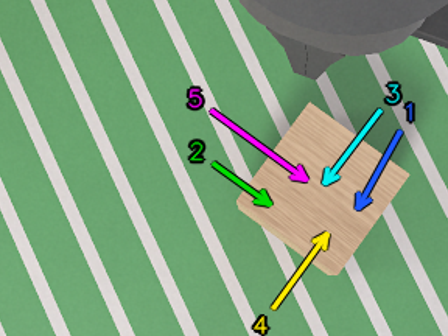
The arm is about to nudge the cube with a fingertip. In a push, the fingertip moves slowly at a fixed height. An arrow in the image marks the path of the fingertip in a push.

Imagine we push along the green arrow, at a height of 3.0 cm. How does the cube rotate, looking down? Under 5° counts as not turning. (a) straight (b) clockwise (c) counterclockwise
c

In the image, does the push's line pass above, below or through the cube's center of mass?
Below it

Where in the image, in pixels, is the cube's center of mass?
(319, 193)

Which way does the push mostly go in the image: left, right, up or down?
right
